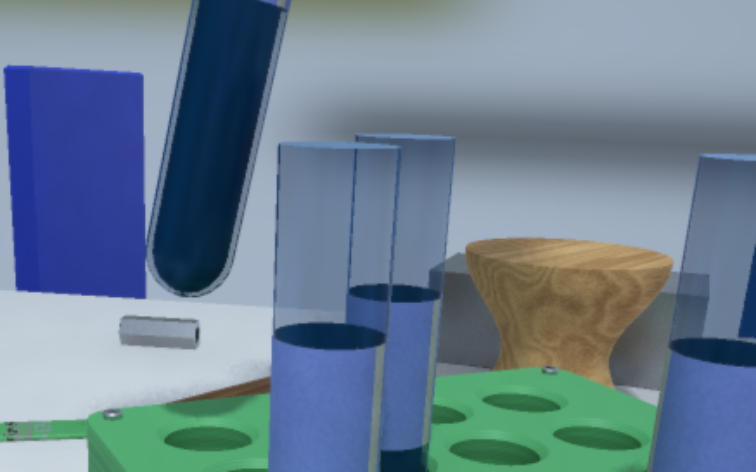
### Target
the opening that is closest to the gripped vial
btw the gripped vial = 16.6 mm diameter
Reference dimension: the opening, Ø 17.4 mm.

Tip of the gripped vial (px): (181, 295)
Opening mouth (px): (208, 433)
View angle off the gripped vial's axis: 78°
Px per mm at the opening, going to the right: 5.1
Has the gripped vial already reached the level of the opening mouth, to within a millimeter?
No
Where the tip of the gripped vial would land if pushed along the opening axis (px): (181, 432)
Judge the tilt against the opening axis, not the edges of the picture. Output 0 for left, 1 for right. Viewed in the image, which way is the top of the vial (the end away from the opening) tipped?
1
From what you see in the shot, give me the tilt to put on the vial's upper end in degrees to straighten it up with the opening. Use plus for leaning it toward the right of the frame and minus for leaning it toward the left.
-11°
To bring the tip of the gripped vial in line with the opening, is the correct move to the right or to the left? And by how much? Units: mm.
5.3 mm right
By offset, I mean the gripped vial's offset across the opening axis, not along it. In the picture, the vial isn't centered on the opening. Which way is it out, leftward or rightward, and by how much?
Leftward, 5.3 mm
